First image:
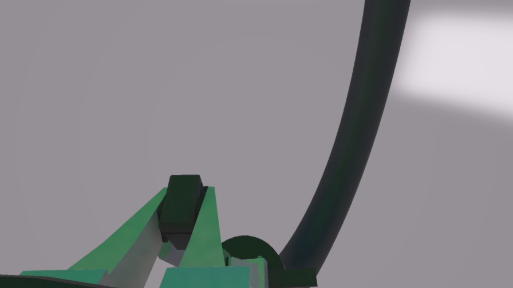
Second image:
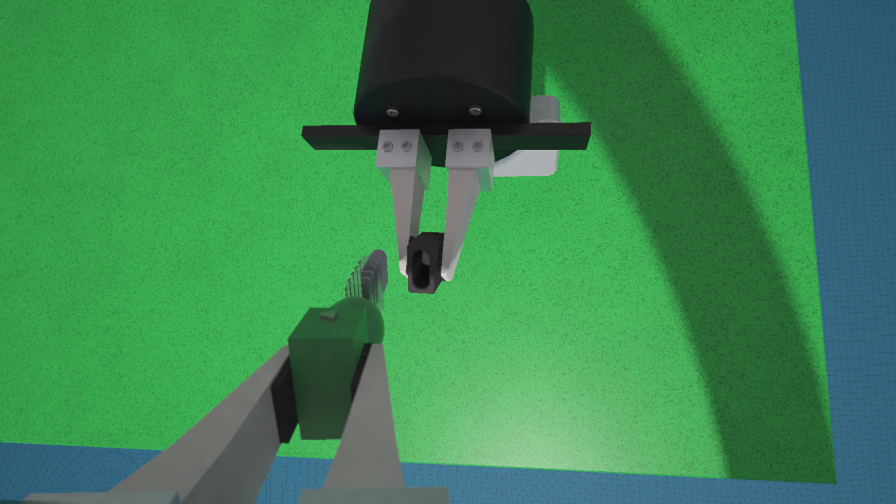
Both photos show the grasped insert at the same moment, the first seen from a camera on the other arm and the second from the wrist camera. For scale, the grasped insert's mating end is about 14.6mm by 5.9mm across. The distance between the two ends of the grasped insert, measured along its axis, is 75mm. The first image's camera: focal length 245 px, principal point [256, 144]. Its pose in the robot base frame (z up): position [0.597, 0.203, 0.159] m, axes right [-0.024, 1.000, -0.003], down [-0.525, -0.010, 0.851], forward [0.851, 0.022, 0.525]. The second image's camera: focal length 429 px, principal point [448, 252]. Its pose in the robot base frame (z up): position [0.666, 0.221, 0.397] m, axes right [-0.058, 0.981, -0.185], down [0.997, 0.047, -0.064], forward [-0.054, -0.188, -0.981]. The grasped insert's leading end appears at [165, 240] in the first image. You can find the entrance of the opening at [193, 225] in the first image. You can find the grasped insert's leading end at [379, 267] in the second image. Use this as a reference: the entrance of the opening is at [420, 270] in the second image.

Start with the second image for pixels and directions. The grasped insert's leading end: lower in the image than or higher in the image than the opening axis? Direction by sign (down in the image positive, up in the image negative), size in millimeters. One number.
-2.9
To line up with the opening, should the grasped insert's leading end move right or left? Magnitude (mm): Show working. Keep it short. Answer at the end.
Tip at [379, 267], opening at [420, 270]
Gap along the axis ≈ 8.8 mm
Pushed straight in, it lands at [387, 260]
Its miss has a component of 33.1 px left
Scale that way ≈ 2.53 px/mm
Offset = 33.1 / 2.53 = 13.1 mm
Answer: 13.1 mm right
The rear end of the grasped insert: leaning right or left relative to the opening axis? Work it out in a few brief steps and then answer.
Tip at [379, 267]
50 mm back along its center line: [351, 332]
If it were straight, that would be at [313, 327]
The difference has a component of 36.4 px right
At about 3.71 px/mm, that's 36.4 / 3.71 = 9.8 mm
Its rear end leans asin(9.8 / 50) = 11° that way, so its tip points left
Answer: right
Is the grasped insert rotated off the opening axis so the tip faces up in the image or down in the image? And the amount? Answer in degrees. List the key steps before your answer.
Tip at [379, 267]
50 mm back along its center line: [351, 332]
If it were straight, that would be at [313, 327]
The difference has a component of 3.1 px down in the image
At about 3.62 px/mm, that's 3.1 / 3.62 = 0.9 mm
Its rear end leans asin(0.9 / 50) = 1° that way, so its tip points up in the image
Answer: 1 degree up
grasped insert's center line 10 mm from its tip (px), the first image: [176, 247]
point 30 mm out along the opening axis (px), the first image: [205, 247]
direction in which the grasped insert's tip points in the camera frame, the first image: [-0.19, -0.60, -0.78]
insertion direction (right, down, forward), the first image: [0.00, -0.63, -0.78]
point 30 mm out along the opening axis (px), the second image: [397, 299]
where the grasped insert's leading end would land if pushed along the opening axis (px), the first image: [159, 233]
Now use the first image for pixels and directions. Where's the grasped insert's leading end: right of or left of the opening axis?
left
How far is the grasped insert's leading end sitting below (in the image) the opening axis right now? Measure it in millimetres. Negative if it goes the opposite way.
3.3
